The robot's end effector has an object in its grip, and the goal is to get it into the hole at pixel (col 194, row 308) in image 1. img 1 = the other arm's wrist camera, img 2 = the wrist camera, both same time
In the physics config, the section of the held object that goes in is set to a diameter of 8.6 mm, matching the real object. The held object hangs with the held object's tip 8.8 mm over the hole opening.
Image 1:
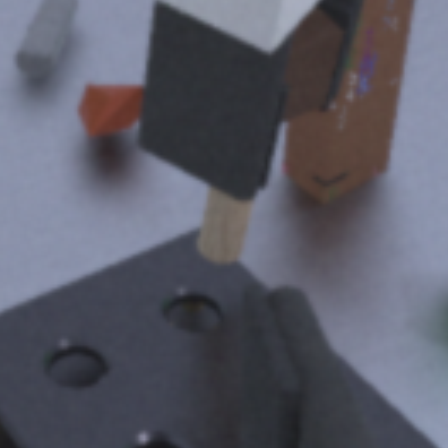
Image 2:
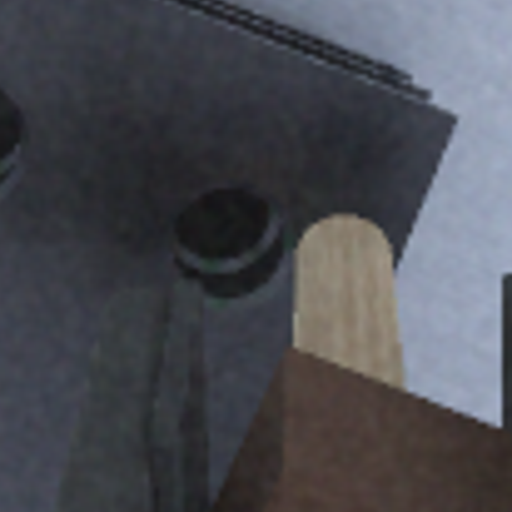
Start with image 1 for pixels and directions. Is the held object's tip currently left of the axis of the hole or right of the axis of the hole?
right

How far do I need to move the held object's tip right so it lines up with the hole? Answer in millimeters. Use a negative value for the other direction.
-4.3

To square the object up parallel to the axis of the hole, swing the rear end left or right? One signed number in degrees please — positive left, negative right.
4.8

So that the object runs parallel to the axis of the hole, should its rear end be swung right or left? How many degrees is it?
4.8 degrees left

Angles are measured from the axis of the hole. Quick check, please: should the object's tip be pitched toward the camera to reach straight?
Yes

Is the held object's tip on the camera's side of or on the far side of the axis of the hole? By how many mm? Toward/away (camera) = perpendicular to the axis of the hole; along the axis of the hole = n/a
8.7 mm to the far side

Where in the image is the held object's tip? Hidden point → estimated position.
(220, 245)

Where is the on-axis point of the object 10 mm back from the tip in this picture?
(227, 212)

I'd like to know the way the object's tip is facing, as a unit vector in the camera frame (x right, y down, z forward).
[-0.06, 0.71, 0.70]

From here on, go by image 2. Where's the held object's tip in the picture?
(343, 260)

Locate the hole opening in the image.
(228, 245)

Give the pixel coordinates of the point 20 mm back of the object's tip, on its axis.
(348, 358)

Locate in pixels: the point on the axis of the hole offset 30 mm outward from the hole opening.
(252, 334)

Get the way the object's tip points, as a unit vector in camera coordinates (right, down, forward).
[-0.02, -0.25, 0.97]

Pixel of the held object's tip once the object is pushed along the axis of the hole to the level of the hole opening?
(332, 238)

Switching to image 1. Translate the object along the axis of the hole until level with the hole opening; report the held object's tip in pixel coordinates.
(218, 279)
